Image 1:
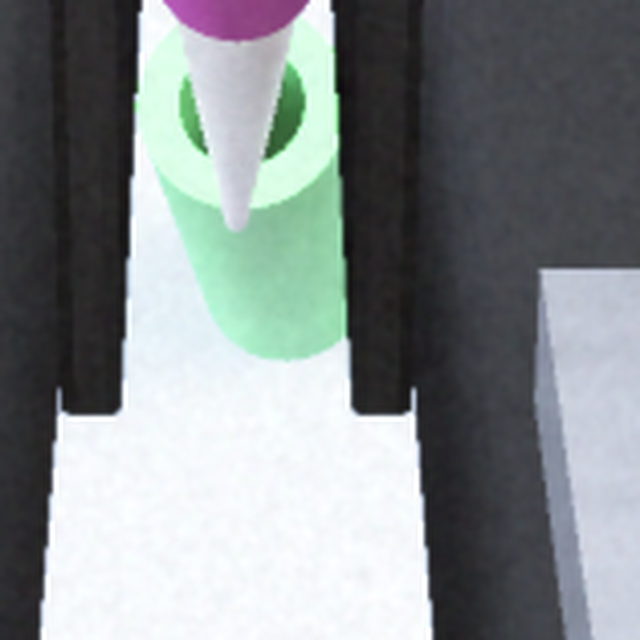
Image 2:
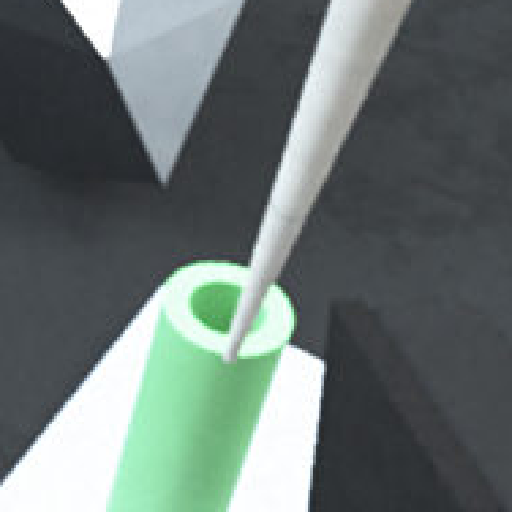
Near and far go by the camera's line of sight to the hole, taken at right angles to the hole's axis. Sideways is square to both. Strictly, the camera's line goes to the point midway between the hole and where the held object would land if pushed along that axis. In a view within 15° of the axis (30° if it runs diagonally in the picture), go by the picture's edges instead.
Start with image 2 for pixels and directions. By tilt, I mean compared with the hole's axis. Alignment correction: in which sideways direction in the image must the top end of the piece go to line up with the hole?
Left

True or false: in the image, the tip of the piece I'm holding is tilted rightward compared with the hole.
False

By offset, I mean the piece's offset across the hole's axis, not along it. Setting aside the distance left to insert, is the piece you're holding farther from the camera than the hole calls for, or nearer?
Nearer

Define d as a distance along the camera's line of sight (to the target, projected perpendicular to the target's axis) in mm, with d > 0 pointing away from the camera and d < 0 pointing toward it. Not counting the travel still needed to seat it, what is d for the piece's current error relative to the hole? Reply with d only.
-6.6

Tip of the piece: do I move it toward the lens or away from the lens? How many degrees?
Away from the lens, 3°

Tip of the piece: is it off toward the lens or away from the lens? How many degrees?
Toward the lens, 3°

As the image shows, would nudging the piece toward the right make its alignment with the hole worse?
Yes

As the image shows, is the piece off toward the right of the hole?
Yes
